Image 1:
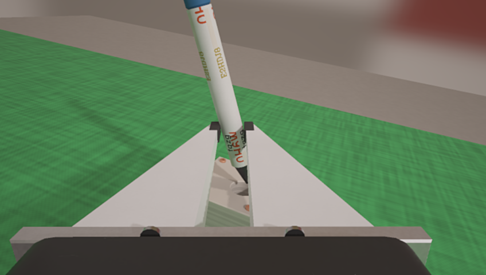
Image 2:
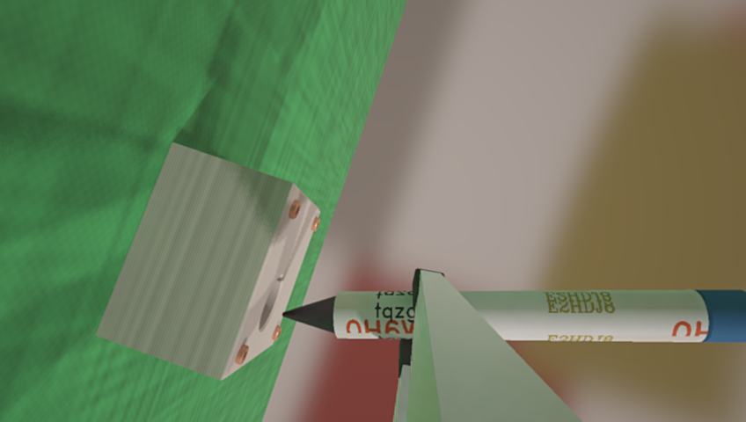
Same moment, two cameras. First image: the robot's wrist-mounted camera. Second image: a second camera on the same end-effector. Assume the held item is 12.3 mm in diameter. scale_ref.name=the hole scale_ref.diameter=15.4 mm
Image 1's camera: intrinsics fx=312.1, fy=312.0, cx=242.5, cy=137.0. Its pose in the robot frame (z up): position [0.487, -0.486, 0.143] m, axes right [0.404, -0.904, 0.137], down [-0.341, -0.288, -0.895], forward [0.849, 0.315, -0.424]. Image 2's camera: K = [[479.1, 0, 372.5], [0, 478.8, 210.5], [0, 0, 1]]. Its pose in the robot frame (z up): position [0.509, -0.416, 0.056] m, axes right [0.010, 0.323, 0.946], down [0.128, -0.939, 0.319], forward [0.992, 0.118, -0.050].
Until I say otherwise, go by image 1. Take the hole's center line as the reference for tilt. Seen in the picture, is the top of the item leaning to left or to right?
left
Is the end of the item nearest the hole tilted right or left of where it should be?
right
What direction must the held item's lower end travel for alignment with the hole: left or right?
Left
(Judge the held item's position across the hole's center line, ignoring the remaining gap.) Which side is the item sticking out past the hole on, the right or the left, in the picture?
right
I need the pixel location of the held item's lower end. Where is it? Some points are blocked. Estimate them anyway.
(247, 183)
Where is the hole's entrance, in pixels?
(242, 188)
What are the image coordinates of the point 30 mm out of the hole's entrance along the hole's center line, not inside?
(249, 145)
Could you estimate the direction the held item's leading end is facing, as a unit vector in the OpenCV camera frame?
[0.23, 0.88, 0.42]
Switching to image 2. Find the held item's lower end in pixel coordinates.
(282, 314)
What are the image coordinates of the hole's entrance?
(271, 302)
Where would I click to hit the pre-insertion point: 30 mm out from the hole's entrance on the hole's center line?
(375, 339)
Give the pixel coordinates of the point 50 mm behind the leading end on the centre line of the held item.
(467, 314)
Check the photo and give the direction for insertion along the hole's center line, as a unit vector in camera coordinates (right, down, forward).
[-0.95, -0.32, 0.05]
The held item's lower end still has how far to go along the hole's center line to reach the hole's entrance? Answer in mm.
3.9 mm
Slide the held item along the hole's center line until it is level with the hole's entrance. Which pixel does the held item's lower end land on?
(269, 309)
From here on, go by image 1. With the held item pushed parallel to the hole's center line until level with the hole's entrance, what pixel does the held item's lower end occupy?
(246, 188)
